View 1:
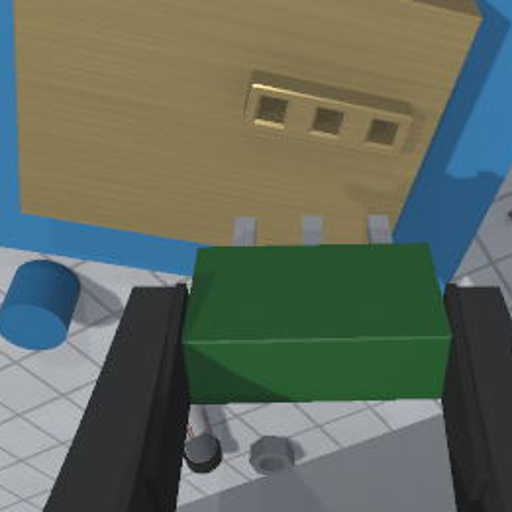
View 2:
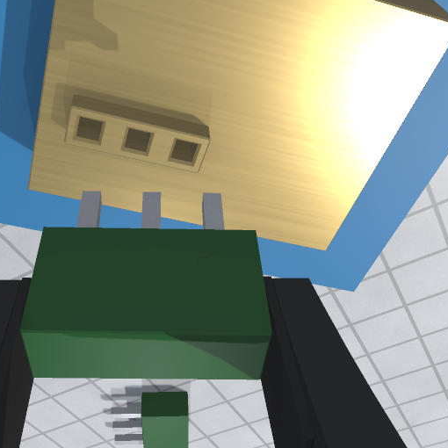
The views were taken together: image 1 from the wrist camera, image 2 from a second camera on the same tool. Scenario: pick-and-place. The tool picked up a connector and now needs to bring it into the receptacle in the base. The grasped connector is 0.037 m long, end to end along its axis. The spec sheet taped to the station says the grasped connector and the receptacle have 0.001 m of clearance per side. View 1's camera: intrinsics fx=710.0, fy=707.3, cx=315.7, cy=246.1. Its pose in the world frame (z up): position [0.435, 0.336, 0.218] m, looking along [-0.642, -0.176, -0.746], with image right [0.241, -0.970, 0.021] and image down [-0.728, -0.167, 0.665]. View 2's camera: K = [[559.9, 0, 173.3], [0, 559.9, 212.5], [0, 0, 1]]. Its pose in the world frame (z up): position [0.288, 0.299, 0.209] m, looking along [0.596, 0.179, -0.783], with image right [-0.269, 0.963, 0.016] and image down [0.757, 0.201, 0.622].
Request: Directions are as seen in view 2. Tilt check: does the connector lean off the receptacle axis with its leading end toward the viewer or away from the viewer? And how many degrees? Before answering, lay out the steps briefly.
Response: If it were straight, the connector would be seen about 37° from end-on
It's seen about 42° from end-on
Its tail end leans 42 - 37 = 5° away from the viewer, so its leading end points toward the viewer
=> 5° toward

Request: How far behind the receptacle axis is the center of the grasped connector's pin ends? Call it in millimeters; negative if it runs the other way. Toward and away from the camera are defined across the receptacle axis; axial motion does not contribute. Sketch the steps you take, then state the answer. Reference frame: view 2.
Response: View 2: leading end at (152, 198), receptacle at (137, 141)
View 1: leading end at (311, 223), receptacle at (328, 123)
Let g be the gap along the axis, d the offset away from view 2's camera, and s the offset to the right in view 2
s ≈ 3.8 mm
In view 2 it looks 11.2 mm out along the axis: 0.52 g + 0.85 d - 0.02 s = 11.2
In view 1 it looks 17.9 mm out along the axis: 0.53 g - 0.84 d - 0.09 s = 17.9
Solving: g = 28.2 mm, d = -4.0 mm
=> -4.0

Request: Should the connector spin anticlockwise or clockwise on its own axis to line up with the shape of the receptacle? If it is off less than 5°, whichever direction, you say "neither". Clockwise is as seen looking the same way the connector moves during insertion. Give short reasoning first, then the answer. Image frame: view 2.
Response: Across its leading end, its midline runs from (83, 197) to (220, 199)
Matched to the receptacle, that would run from (84, 184) to (216, 211)
So it's rolled about 14° anticlockwise
=> clockwise

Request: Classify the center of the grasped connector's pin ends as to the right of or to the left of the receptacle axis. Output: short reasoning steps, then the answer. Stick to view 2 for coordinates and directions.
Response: Leading end at (152, 198), receptacle at (137, 141)
Gap along the axis ≈ 28.2 mm
Pushed straight in, it lands at (153, 128)
Its miss has a component of 15.7 px to the right
Scale that way ≈ 4.11 px/mm
Offset = 15.7 / 4.11 = 3.8 mm
=> right
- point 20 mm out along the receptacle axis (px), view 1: (332, 180)
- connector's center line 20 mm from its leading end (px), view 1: (314, 295)
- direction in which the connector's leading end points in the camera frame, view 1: [-0.03, -0.60, 0.80]
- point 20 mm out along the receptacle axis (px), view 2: (134, 189)
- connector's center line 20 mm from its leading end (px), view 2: (149, 274)
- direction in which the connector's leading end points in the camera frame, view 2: [-0.01, -0.68, 0.73]
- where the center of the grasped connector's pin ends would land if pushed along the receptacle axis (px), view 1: (309, 139)
